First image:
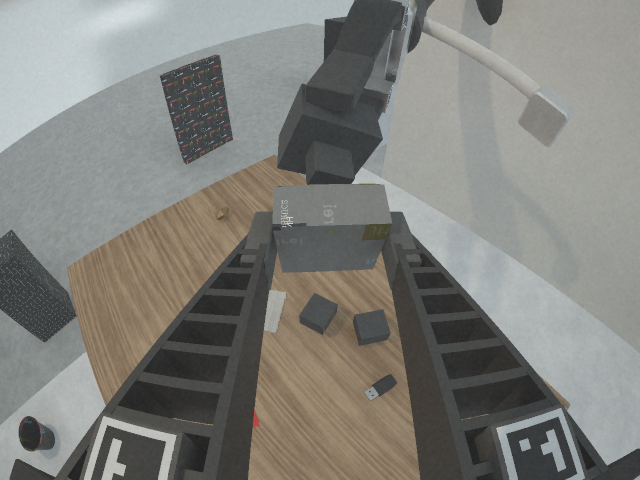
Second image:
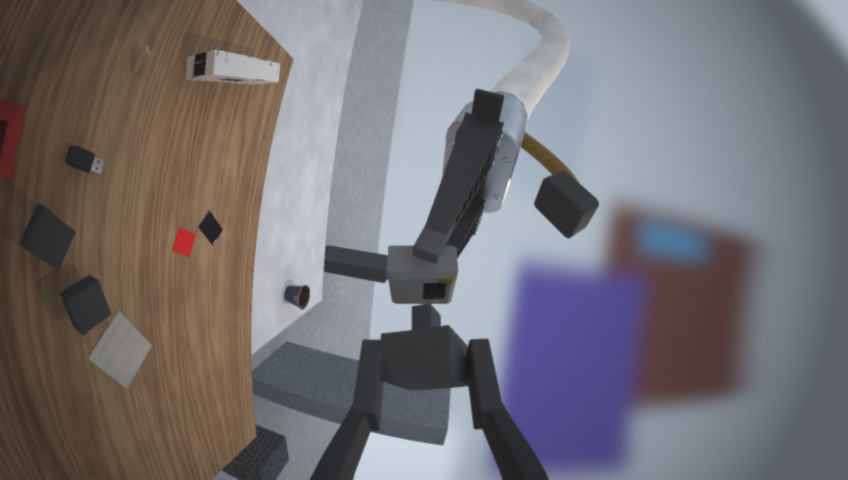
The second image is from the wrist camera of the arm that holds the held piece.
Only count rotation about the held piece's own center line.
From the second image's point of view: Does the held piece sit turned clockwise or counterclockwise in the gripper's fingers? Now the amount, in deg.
22° counterclockwise
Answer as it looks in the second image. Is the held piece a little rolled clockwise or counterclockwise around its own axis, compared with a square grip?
Counterclockwise
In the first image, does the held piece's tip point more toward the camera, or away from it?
Toward
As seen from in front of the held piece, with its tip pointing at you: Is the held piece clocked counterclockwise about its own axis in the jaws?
No
